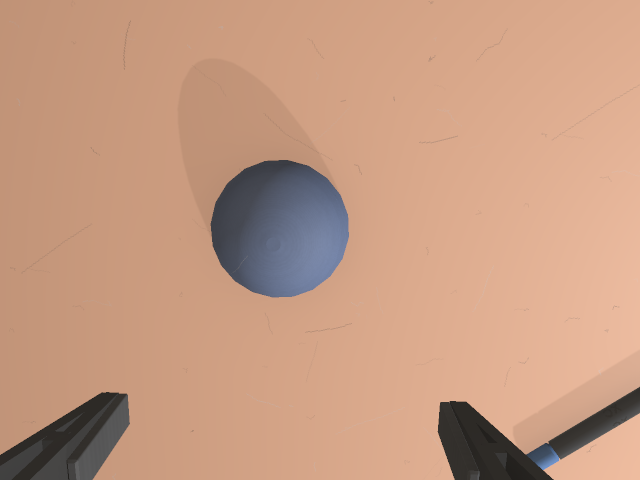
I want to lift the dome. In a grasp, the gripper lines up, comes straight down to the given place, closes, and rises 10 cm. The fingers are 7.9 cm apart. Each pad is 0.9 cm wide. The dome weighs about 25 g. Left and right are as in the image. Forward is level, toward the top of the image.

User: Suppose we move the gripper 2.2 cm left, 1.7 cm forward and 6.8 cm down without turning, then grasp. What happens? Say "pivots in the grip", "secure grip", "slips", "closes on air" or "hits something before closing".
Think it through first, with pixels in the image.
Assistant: Open fingertips: (135, 271) and (343, 276)
Their height above the table: 1.3 cm
Way in: clear.
The fingers overlap it by 1.2 cm from their tips.
They meet a corner or a slope.
That's too steep for friction to hold.
Answer: slips
